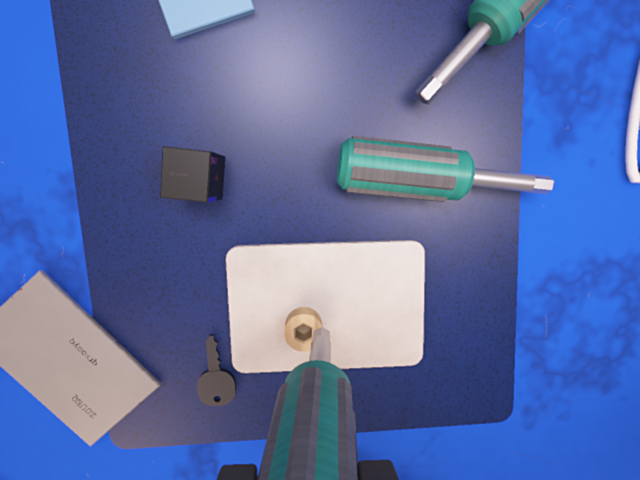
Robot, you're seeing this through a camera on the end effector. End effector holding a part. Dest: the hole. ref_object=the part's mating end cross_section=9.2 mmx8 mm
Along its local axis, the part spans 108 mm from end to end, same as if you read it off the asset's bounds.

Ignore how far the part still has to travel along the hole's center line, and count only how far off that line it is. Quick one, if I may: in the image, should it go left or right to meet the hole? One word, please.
left
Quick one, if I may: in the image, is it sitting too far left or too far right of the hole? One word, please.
right
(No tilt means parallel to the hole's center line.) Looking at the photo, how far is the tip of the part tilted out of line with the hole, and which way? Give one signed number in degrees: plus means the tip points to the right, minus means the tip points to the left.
5°
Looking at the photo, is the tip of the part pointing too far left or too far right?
It's pointing too far right.
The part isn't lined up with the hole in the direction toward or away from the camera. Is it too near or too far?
Too near
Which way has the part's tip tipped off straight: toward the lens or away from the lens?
Toward the lens, by 3°.
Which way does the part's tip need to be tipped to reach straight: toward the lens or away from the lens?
Away from the lens, by 3°.
